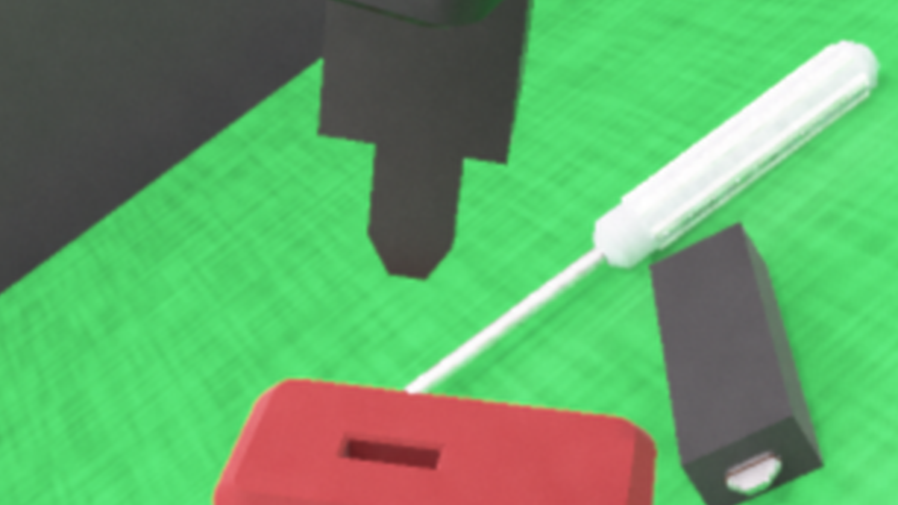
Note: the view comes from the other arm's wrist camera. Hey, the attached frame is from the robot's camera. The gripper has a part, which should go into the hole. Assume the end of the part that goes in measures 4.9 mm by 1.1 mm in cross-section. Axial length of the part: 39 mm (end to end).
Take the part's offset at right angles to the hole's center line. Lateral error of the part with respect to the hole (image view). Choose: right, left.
Right
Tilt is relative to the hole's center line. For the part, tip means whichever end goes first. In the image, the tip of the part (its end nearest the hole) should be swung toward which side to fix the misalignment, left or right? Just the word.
right
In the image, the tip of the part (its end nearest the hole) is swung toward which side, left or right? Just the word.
left
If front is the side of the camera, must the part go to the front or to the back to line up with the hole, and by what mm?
To the front, 3 mm.
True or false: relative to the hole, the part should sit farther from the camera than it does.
False
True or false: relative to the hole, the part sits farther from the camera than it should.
True
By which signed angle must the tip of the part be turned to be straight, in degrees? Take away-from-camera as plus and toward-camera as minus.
-4°
